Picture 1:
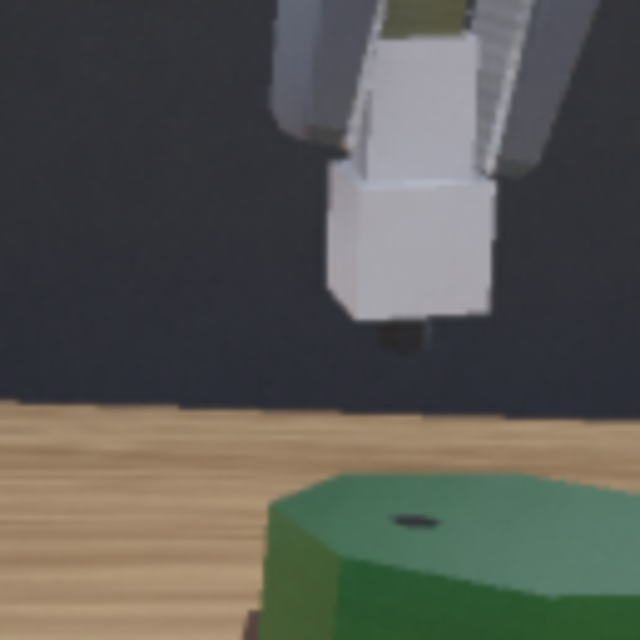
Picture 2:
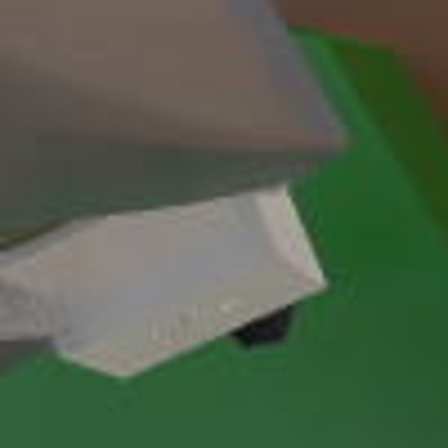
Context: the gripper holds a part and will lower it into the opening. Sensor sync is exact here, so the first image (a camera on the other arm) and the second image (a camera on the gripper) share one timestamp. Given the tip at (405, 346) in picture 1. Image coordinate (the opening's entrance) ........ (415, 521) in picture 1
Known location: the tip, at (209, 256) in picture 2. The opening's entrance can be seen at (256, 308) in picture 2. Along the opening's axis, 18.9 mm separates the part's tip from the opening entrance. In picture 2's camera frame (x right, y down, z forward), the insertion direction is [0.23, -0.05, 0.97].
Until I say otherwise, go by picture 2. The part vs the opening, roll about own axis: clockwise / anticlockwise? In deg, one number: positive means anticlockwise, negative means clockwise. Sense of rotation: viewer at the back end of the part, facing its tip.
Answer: 16

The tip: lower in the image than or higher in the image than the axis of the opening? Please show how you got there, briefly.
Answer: Tip at (209, 256), opening at (256, 308)
Gap along the axis ≈ 18.9 mm
Pushed straight in, it lands at (288, 242)
Its miss has a component of 57.6 px toward the top of the picture
Scale that way ≈ 14.64 px/mm
Offset = 57.6 / 14.64 = 3.9 mm
=> Higher

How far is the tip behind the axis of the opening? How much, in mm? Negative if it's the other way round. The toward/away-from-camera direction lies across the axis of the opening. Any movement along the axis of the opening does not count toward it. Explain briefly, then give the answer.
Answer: Picture 2: tip at (209, 256), opening at (256, 308)
Picture 1: tip at (405, 346), opening at (415, 521)
Let g be the gap along the axis, d the offset away from picture 2's camera, and s the offset downward in picture 2
s ≈ -3.9 mm
In picture 2 it looks 2.0 mm out along the axis: 0.28 g + 0.96 d + 0.04 s = 2.0
In picture 1 it looks 17.4 mm out along the axis: 0.97 g + 0.02 d + 0.23 s = 17.4
Solving: g = 18.9 mm, d = -3.3 mm
=> -3.3

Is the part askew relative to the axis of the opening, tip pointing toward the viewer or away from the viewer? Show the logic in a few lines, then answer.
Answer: Tip at (209, 256)
10 mm back along its center line: (166, 232)
If it were straight, that would be at (160, 265)
The difference has a component of 12.1 px toward the viewer
At about 16.52 px/mm, that's 12.1 / 16.52 = 0.7 mm
Its back end leans asin(0.7 / 10) = 4° that way, so its tip points away from the viewer
=> Away

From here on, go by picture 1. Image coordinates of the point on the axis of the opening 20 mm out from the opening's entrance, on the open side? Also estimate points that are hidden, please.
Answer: (434, 332)

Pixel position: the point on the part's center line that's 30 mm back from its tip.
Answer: (415, 42)

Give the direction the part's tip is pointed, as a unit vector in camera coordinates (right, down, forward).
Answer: [-0.01, 0.91, 0.42]

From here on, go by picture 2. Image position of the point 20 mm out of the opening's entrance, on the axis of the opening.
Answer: (168, 331)

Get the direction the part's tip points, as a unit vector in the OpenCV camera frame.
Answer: [0.19, 0.13, 0.97]

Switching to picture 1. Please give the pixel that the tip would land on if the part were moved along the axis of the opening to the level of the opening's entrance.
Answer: (388, 528)
